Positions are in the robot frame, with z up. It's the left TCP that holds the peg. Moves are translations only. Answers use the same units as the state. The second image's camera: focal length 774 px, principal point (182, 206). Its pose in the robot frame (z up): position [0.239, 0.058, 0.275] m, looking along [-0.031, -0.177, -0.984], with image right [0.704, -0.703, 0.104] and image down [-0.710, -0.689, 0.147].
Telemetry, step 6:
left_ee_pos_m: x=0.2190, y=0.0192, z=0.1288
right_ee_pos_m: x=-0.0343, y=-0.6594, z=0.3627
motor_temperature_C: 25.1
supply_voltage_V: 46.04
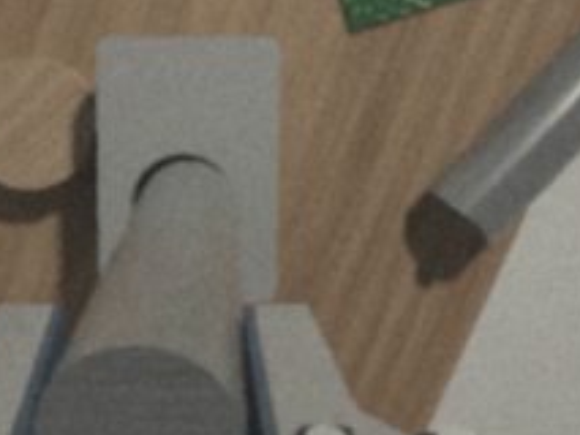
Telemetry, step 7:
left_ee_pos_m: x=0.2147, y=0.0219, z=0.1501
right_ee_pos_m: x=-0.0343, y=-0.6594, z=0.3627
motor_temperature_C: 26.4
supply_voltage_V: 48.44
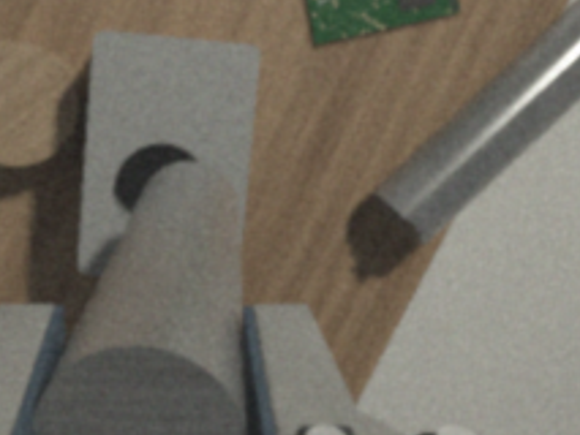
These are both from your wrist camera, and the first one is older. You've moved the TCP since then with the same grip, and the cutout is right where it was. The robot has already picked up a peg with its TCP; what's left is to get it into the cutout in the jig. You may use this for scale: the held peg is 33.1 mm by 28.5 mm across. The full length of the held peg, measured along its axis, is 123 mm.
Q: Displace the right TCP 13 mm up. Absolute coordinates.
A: x=-0.0343, y=-0.6594, z=0.3757
